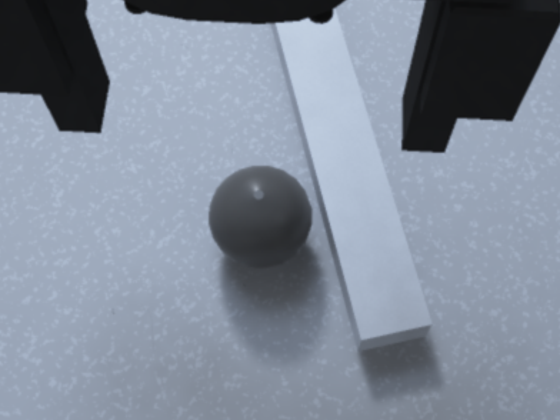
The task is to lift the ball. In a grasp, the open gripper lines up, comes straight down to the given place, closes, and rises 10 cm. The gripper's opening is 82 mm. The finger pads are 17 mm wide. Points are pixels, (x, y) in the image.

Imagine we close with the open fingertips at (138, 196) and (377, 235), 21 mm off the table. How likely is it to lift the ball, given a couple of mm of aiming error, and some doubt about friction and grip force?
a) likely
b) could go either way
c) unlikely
b
